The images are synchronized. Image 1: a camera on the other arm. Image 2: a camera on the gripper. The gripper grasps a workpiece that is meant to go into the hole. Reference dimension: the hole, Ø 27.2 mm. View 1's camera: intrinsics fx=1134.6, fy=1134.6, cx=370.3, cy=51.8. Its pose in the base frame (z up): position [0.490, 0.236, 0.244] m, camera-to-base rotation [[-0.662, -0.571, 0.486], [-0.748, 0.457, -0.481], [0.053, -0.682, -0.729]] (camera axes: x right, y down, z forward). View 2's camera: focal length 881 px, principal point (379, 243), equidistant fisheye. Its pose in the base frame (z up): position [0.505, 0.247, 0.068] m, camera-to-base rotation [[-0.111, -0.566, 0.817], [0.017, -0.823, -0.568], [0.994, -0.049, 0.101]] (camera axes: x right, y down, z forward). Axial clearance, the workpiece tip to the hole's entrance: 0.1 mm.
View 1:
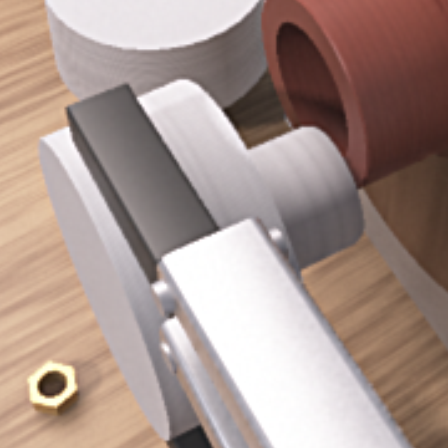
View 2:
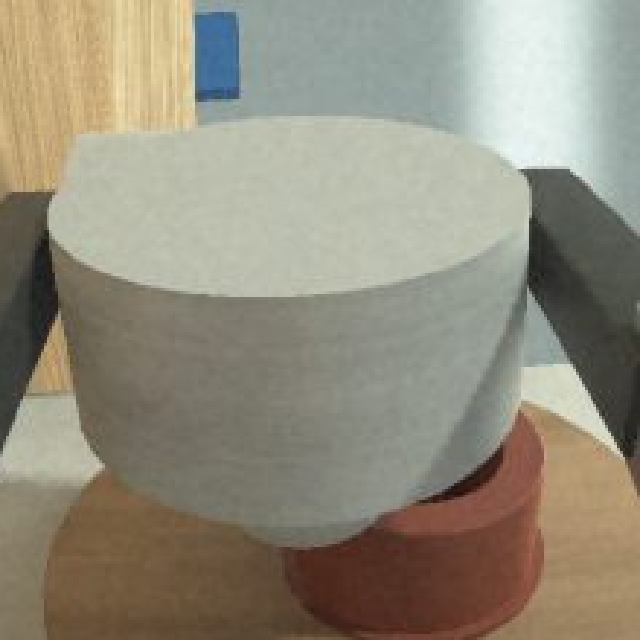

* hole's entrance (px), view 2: (416, 445)
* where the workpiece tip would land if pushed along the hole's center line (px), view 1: (333, 182)
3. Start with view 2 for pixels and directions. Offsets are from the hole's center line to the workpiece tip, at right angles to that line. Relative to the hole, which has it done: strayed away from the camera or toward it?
toward
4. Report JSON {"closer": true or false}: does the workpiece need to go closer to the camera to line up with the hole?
{"closer": false}
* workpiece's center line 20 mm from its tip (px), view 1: (238, 226)
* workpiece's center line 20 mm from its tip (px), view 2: (298, 376)
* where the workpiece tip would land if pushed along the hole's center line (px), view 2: (305, 492)
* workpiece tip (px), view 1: (332, 183)
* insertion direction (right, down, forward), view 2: [0.00, 0.91, 0.42]
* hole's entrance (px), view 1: (311, 91)
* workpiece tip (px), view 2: (305, 492)
